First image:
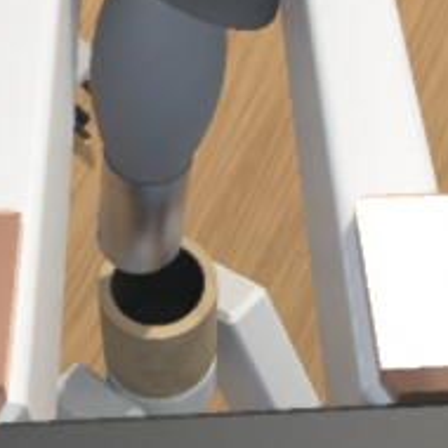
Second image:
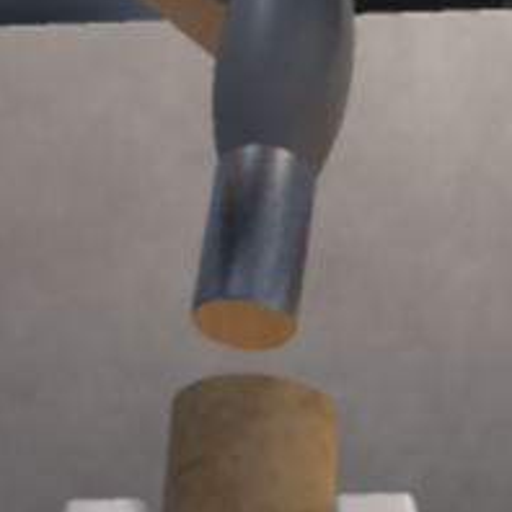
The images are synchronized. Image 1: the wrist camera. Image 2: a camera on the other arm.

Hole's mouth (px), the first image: (157, 282)
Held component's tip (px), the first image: (139, 238)
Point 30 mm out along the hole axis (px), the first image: (151, 127)
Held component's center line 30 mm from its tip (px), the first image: (157, 65)
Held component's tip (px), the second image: (242, 326)
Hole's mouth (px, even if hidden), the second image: (254, 415)
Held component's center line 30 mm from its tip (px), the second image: (284, 66)
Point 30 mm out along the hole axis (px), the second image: (273, 149)
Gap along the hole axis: 10.1 mm
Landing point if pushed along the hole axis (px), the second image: (235, 419)
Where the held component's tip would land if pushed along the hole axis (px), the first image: (141, 285)
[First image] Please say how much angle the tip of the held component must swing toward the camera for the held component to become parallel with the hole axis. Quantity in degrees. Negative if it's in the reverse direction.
-0.1
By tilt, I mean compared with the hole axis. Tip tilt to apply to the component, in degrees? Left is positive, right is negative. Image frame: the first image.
-5.6°
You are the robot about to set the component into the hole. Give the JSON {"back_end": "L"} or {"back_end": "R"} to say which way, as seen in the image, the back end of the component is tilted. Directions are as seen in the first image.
{"back_end": "R"}
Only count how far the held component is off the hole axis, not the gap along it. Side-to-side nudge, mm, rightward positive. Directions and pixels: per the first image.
2.0 mm
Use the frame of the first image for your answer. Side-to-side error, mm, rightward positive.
-2.0 mm
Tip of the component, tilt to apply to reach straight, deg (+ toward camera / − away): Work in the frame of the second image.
3.6°
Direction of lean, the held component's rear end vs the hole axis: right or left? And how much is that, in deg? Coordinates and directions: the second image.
Right, 4.3°
